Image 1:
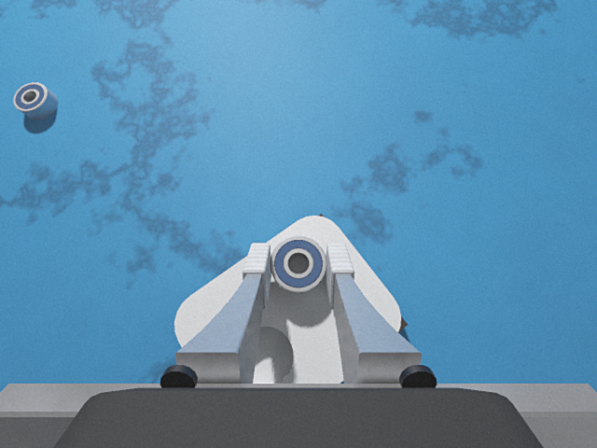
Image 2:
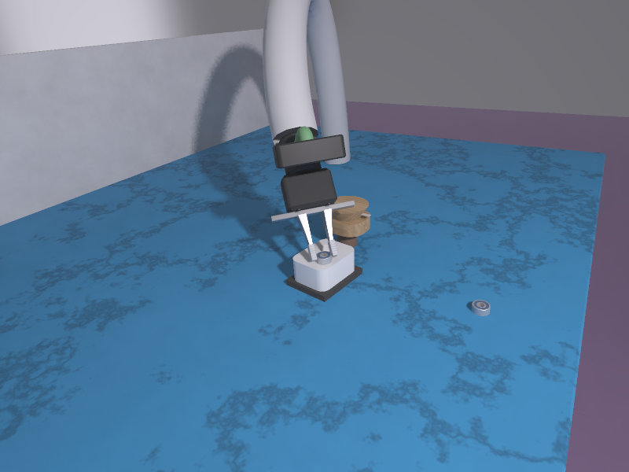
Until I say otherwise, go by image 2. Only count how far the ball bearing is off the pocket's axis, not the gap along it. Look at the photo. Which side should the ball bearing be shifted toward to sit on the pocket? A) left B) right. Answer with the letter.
B
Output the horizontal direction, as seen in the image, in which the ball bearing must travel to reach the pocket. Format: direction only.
right
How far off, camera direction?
29.2 mm too close to the camera.
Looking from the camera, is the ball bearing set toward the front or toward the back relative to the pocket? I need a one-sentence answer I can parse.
It is set toward the front.
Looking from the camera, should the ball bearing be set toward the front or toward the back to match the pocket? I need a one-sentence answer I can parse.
It should be set toward the back.
